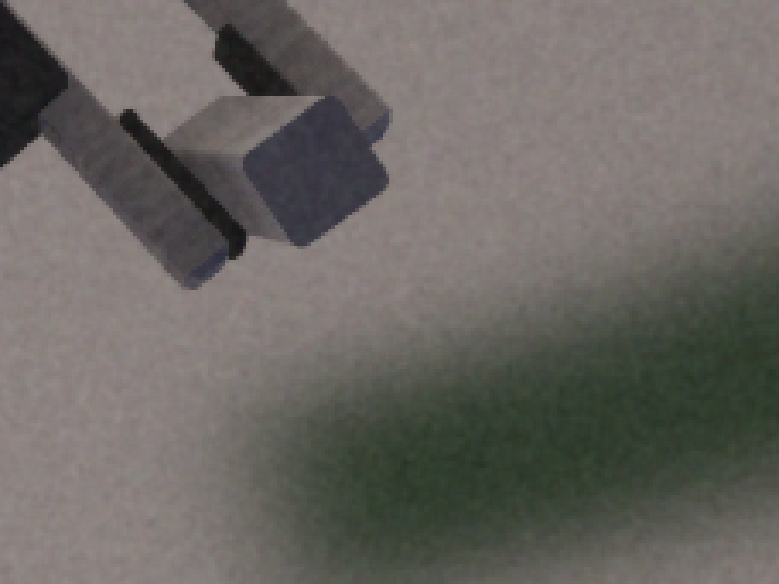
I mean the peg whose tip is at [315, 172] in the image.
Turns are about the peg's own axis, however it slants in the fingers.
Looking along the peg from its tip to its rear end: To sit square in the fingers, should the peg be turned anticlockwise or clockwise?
Anticlockwise

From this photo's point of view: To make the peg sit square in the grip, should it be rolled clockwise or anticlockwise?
Anticlockwise

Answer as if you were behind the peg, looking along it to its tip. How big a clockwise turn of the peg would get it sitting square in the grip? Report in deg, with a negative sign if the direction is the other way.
3.9
